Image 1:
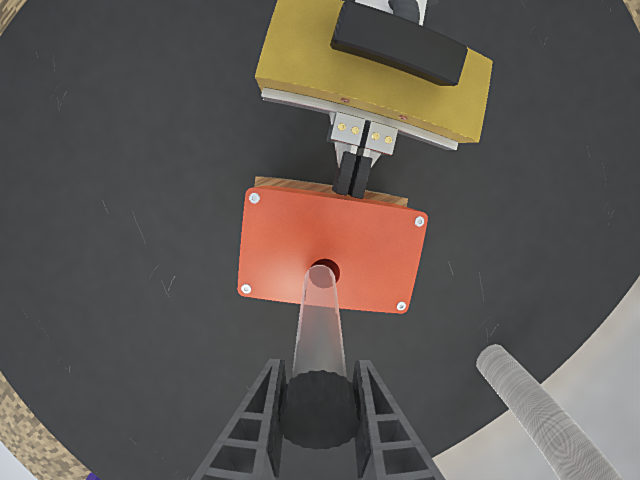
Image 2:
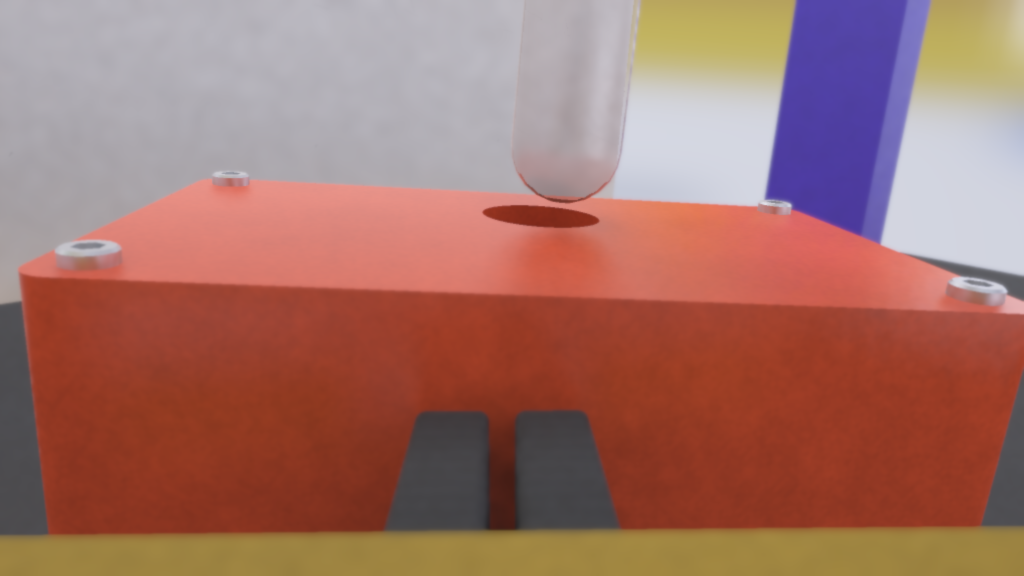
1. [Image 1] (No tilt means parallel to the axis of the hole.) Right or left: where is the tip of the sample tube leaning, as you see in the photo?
right
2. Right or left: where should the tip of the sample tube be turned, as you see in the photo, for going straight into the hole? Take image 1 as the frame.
left
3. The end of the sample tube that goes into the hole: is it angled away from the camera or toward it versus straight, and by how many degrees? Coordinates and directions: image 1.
Toward the camera, 3°
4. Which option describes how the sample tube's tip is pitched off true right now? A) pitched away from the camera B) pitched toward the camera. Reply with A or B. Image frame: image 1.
B
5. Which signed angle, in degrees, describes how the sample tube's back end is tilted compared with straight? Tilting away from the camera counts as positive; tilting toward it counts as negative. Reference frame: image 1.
+3°
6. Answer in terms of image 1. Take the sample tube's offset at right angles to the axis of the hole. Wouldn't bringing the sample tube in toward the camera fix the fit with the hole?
No
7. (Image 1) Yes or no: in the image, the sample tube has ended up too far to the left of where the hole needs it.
Yes
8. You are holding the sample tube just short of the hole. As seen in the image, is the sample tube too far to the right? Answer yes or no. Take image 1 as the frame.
No
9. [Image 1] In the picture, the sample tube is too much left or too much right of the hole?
Too much left
